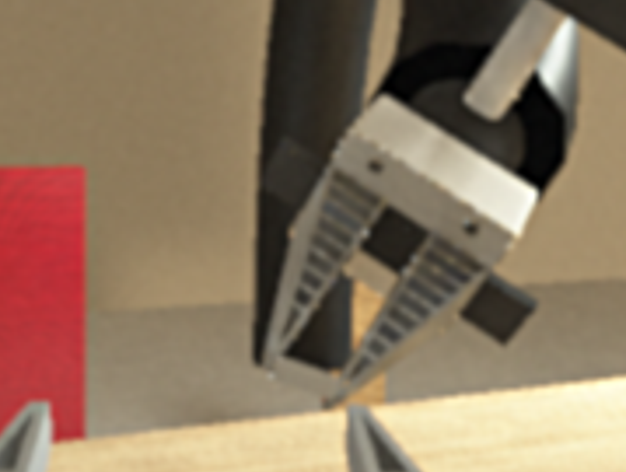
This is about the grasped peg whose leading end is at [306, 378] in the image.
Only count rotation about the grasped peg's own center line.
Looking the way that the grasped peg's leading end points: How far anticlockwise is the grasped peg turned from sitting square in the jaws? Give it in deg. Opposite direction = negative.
-15
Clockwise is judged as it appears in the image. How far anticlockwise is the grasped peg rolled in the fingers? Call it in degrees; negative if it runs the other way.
15
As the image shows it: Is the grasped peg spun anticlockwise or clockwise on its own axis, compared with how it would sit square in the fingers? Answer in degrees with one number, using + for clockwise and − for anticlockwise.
-15
